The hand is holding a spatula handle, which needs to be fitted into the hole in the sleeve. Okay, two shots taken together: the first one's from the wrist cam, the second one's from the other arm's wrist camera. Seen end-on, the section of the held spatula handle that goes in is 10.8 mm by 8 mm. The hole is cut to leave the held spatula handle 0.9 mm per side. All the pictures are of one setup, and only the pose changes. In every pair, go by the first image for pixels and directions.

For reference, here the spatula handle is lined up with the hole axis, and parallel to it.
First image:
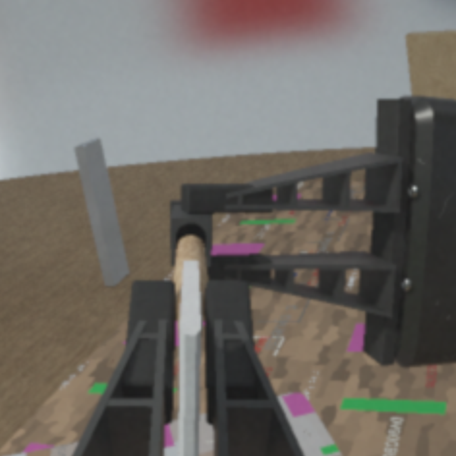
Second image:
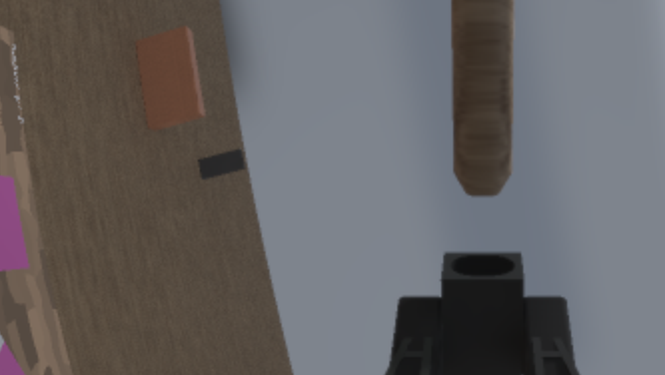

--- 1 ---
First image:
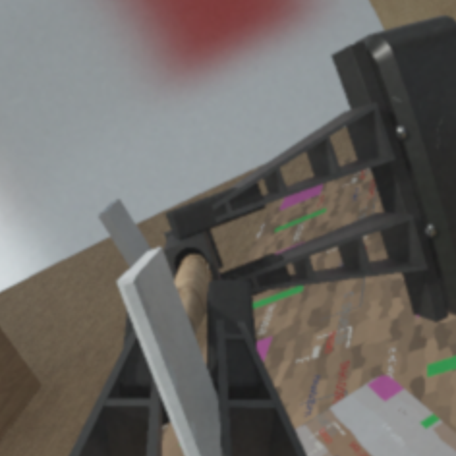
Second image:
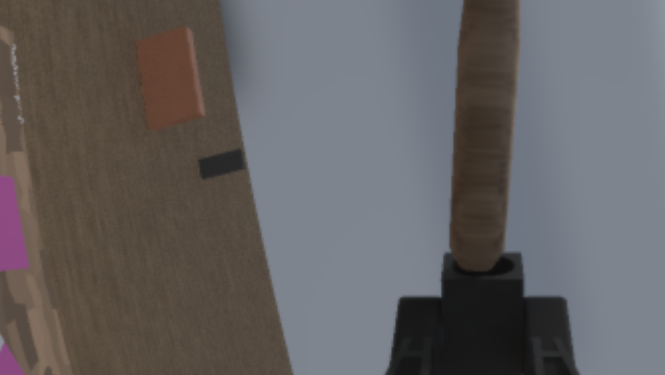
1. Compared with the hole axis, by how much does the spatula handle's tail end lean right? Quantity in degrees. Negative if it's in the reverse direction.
-1
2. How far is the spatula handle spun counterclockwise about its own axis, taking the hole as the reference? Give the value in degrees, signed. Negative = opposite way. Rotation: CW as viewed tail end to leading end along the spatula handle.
0
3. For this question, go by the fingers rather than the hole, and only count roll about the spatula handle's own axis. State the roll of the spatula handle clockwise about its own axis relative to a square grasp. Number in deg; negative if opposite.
-21
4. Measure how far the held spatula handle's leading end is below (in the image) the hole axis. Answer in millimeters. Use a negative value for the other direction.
0.9
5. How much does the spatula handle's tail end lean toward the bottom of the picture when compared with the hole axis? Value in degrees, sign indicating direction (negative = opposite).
-3
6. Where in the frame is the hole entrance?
[192, 267]

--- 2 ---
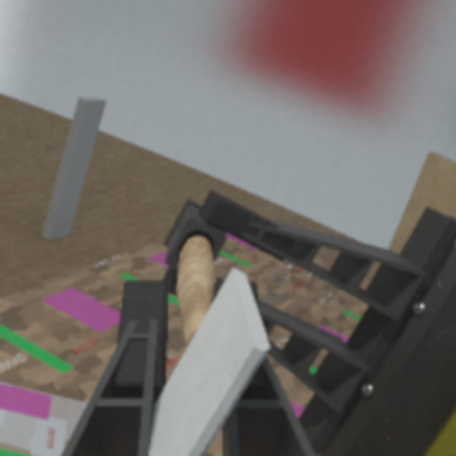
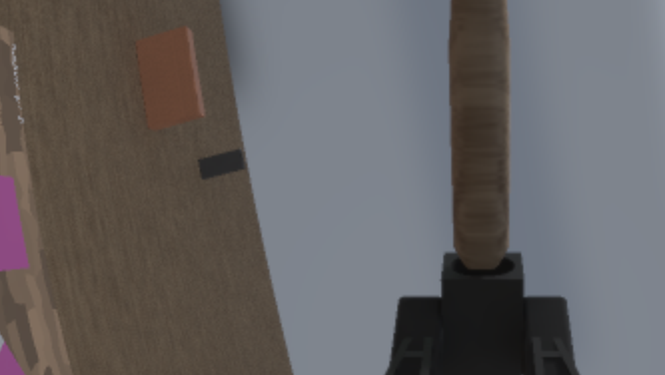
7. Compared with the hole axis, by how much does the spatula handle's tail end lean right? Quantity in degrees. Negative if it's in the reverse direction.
0
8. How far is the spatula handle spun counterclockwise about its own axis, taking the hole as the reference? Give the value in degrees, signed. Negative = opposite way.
0
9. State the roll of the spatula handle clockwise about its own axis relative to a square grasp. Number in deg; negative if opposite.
28
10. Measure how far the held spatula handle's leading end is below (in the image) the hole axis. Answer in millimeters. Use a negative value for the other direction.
0.2
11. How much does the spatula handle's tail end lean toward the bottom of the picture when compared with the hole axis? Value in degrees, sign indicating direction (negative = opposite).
1
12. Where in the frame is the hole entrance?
[195, 250]

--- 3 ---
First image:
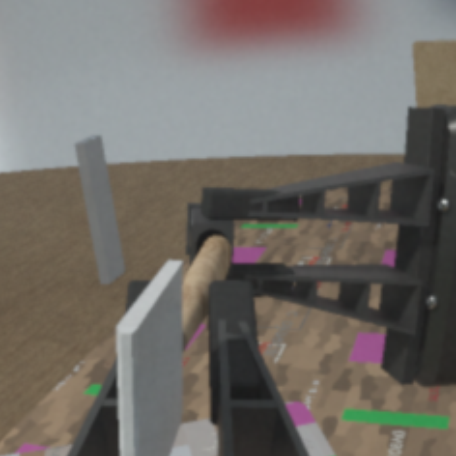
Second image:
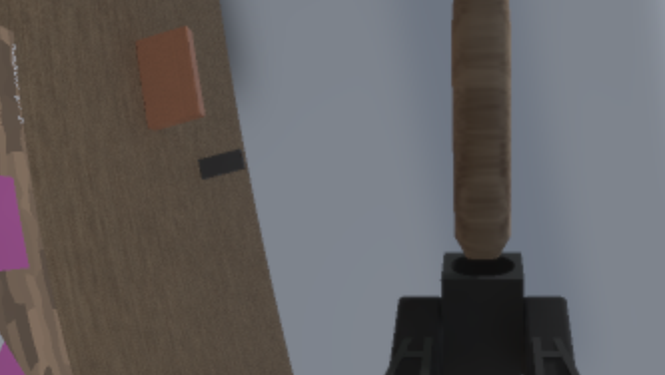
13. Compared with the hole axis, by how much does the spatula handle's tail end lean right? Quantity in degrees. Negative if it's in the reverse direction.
-7
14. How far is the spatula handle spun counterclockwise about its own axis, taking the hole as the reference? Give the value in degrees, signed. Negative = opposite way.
2
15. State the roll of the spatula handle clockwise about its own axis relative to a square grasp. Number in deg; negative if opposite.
0
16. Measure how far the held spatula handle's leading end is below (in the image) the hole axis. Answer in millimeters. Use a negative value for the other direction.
0.1
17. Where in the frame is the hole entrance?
[212, 249]

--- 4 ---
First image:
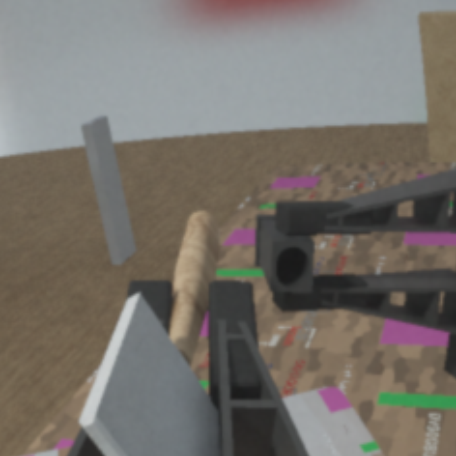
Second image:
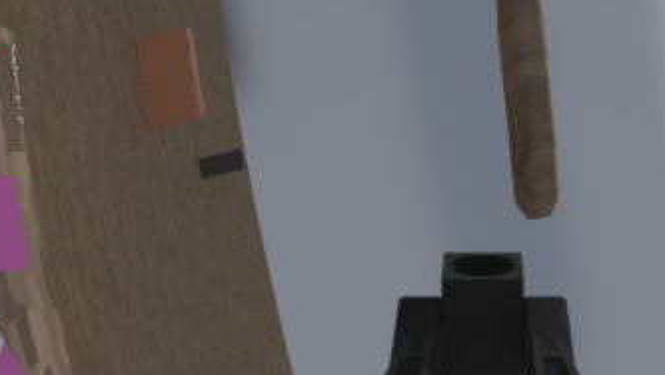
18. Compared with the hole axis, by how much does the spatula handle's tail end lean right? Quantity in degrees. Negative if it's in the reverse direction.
-4
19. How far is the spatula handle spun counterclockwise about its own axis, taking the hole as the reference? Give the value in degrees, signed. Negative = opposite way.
32
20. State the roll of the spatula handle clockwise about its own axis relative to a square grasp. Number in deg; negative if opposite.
-32
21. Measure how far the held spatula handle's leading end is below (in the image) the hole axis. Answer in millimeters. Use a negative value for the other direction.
-12.8
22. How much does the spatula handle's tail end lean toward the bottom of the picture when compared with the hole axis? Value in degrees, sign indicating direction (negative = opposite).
6
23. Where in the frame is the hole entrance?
[292, 267]
